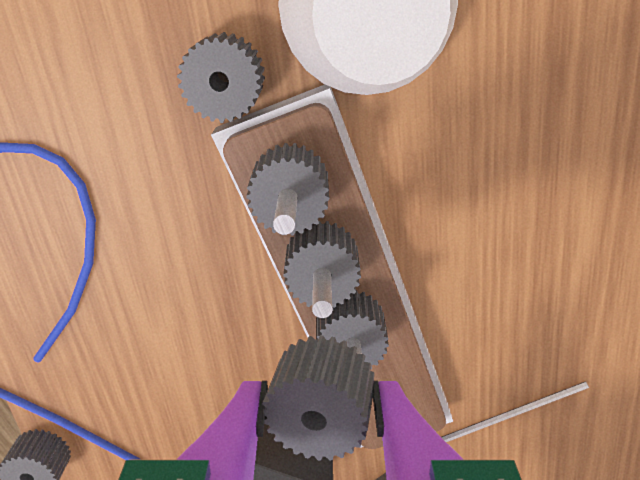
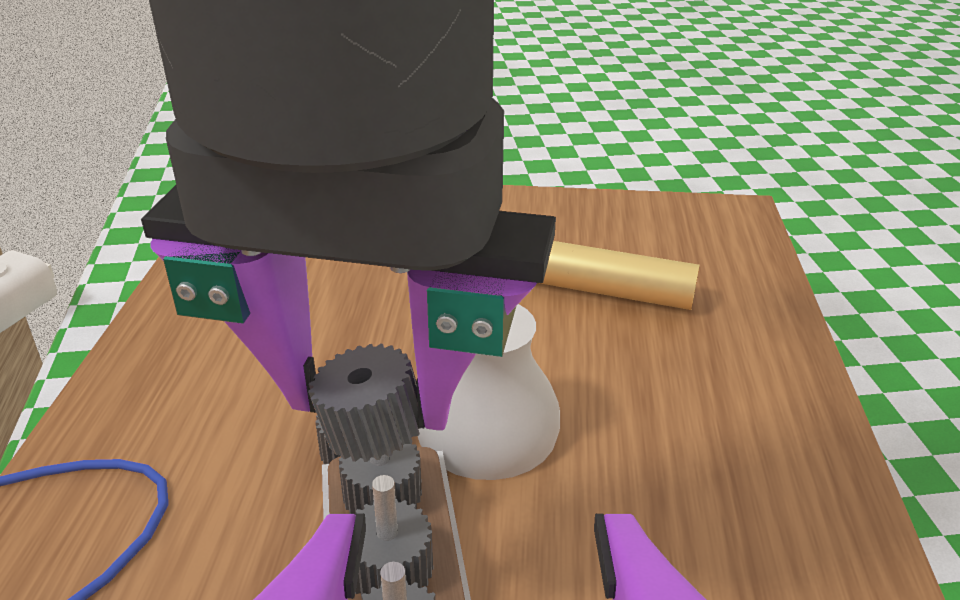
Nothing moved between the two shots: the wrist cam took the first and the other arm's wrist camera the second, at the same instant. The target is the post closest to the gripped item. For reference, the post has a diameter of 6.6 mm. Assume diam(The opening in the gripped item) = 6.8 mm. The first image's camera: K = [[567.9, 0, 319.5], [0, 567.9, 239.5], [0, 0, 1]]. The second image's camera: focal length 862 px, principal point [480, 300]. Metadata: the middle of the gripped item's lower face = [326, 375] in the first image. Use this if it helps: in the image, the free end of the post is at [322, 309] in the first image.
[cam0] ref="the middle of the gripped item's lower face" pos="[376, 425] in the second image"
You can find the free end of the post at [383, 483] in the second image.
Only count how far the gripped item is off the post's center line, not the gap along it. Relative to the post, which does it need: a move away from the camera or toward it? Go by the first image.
toward
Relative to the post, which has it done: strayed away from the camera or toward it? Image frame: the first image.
away
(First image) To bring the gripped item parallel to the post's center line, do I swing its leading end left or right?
Left
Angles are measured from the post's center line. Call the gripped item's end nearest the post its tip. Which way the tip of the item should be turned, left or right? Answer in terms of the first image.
It should be turned to the left.
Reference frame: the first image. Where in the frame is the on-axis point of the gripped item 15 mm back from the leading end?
[316, 412]
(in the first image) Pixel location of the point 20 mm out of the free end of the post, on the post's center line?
[322, 346]
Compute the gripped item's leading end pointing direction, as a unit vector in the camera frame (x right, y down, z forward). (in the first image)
[0.19, -0.44, 0.88]
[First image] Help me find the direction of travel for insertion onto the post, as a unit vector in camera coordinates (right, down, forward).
[0.00, -0.43, 0.90]
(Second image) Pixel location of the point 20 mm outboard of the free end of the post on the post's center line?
[379, 434]
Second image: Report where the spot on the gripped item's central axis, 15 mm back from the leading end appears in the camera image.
[362, 384]
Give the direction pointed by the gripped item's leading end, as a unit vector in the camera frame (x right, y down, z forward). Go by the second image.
[0.18, 0.82, 0.55]
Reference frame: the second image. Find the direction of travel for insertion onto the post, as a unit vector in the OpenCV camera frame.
[-0.01, 0.82, 0.57]
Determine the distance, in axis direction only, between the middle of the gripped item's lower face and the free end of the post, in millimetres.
27.8 mm
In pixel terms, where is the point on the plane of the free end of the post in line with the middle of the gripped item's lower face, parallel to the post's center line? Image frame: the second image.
[382, 494]
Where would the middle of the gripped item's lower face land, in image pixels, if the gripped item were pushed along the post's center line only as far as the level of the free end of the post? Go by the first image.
[325, 320]
